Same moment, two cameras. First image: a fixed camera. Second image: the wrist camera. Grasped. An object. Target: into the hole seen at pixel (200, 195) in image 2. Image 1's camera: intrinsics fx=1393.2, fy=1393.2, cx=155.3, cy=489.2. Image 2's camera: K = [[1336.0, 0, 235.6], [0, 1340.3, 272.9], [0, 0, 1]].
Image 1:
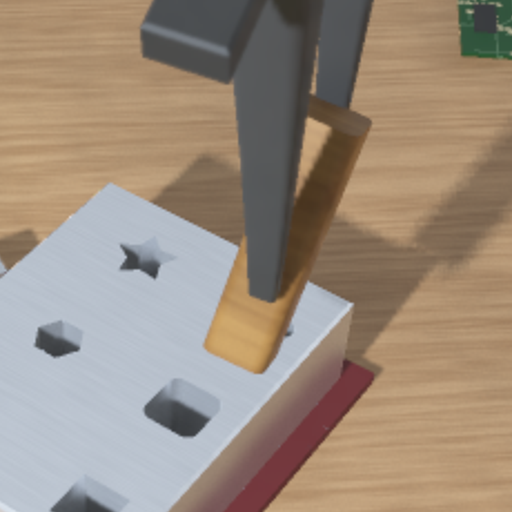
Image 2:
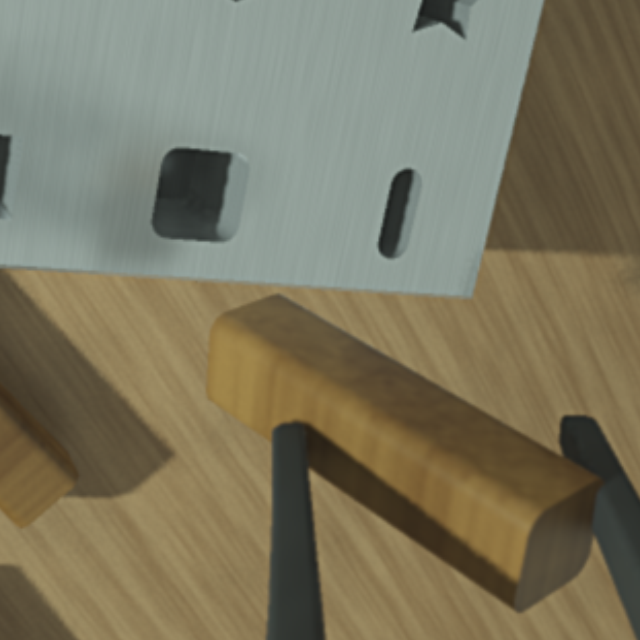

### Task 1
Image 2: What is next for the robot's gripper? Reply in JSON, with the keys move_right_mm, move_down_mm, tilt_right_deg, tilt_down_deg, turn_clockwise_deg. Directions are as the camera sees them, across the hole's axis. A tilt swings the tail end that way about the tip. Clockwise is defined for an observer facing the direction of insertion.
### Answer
{"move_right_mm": 2.8, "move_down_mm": -13.1, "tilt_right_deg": -21, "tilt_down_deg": -8, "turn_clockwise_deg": 11}
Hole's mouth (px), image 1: (182, 407)
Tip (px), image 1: (240, 349)
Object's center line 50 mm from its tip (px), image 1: (328, 124)
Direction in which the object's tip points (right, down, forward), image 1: [-0.29, 0.77, 0.56]
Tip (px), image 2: (246, 347)
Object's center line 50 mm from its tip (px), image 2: (545, 536)
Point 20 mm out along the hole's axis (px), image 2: (246, 235)
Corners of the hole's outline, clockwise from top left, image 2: (164, 145), (252, 154), (236, 244), (148, 237)
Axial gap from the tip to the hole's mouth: 27.7 mm
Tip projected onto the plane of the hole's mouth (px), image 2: (184, 280)
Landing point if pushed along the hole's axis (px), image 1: (231, 435)
